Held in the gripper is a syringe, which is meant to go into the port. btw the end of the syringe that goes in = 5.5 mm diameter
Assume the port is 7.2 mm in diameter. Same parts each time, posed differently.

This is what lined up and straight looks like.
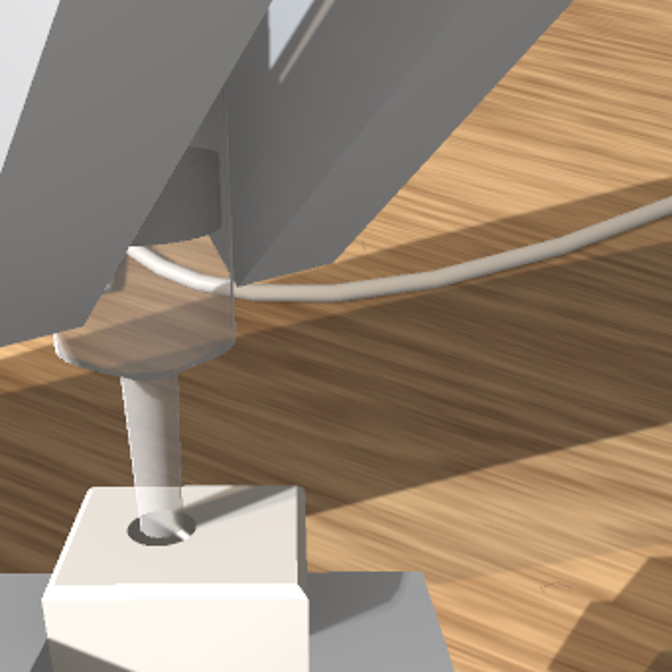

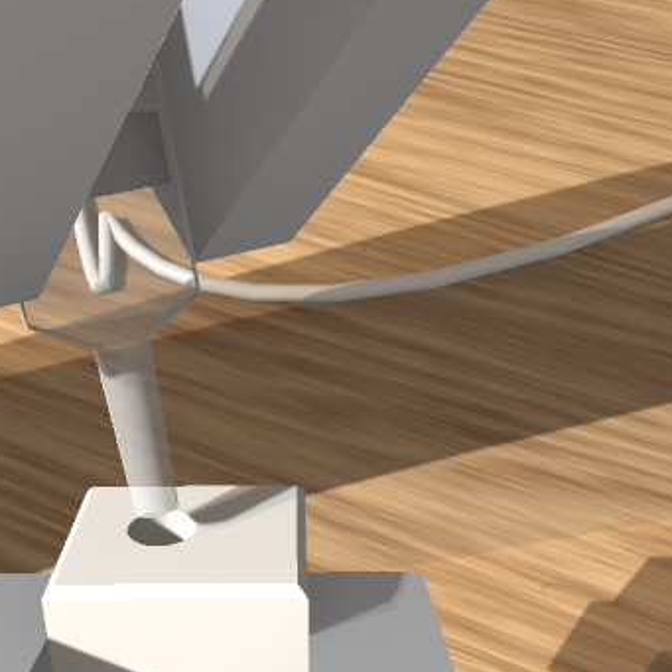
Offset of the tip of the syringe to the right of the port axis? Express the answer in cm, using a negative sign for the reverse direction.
-0.03

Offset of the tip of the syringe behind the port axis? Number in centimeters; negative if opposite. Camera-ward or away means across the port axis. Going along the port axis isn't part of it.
-0.16

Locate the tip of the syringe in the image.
(157, 509)

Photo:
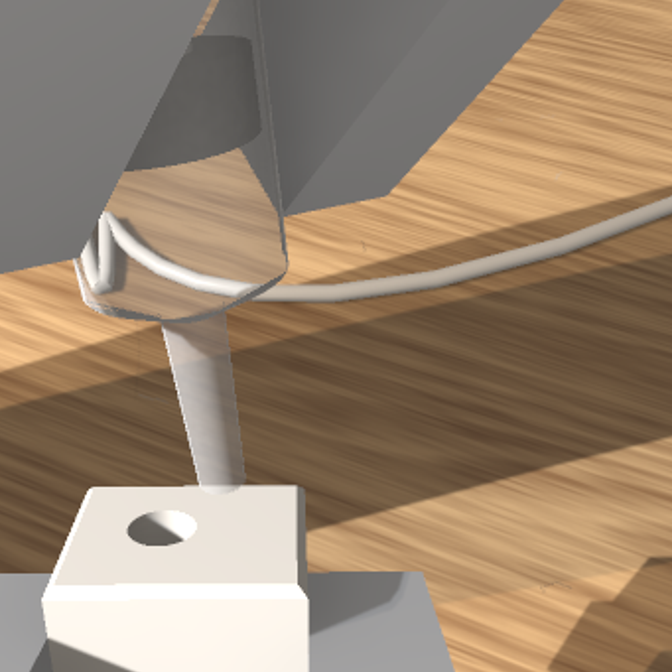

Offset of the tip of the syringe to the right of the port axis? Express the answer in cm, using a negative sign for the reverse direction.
0.63

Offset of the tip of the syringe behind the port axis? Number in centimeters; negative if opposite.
-0.73

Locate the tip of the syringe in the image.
(222, 480)

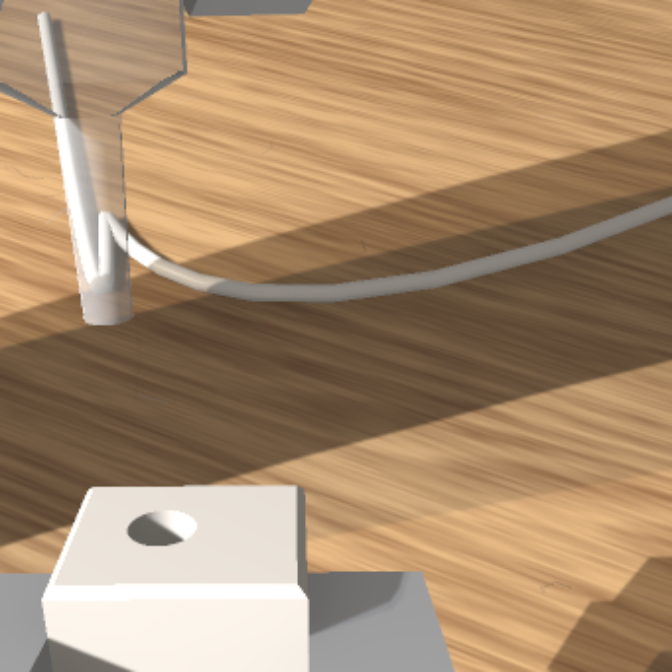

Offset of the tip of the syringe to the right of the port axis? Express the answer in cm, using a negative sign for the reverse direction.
-0.33

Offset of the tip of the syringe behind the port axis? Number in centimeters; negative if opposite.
-0.13

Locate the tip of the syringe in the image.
(108, 317)

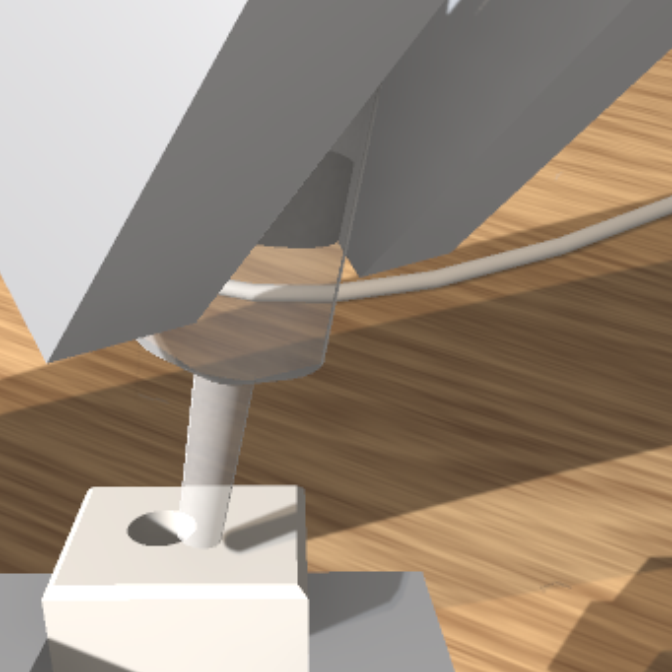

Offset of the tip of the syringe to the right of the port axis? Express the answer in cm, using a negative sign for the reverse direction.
0.37

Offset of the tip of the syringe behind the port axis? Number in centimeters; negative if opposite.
-0.59

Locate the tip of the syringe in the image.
(199, 536)

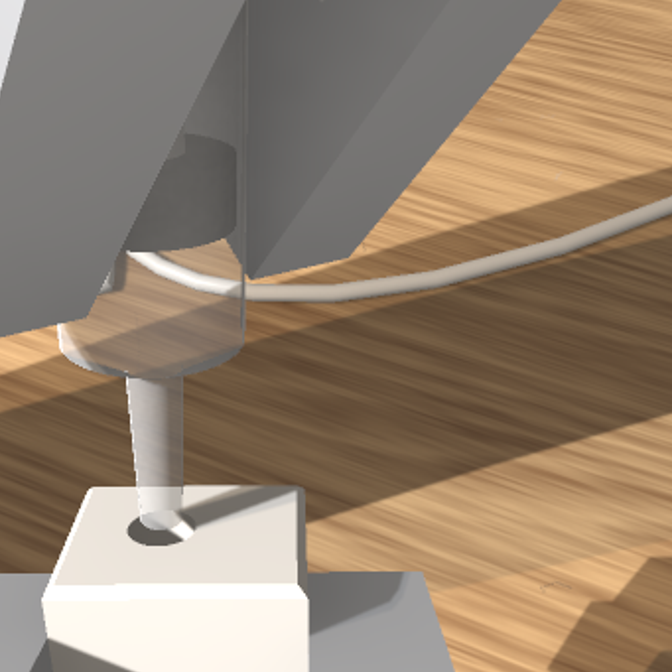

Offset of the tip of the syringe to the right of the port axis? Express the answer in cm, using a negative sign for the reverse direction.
0.01

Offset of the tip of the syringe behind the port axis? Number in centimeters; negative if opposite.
-0.01

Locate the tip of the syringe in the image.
(161, 517)

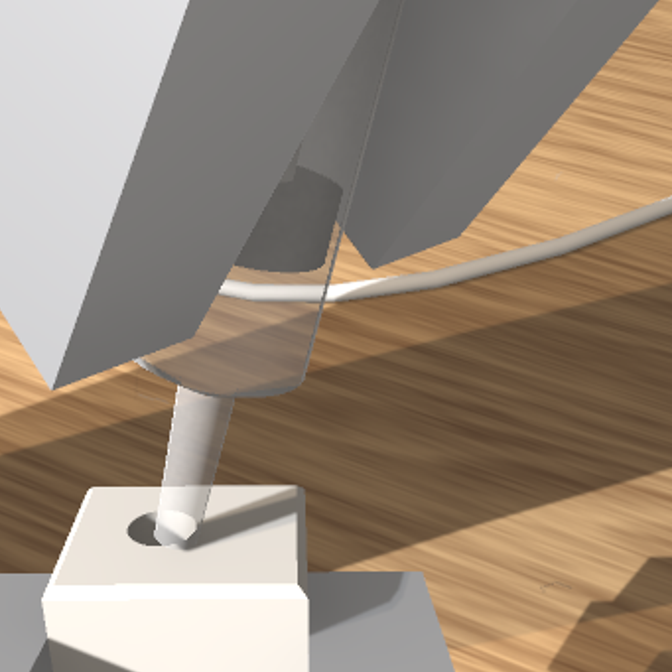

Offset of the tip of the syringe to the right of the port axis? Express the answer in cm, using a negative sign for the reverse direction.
0.14

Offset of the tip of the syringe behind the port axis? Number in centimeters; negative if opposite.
-0.33

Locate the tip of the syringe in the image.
(176, 537)

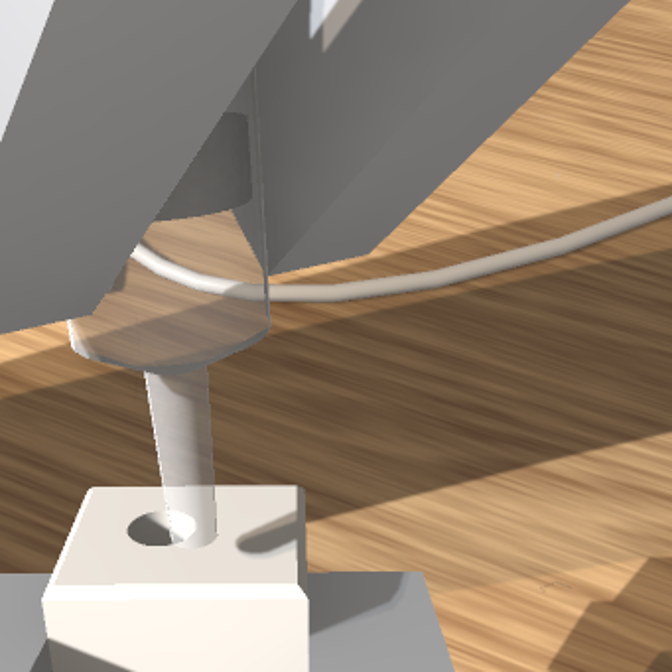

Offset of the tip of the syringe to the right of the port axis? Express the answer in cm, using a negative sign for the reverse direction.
0.31

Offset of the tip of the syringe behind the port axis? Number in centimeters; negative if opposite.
-0.84

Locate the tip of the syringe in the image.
(194, 536)
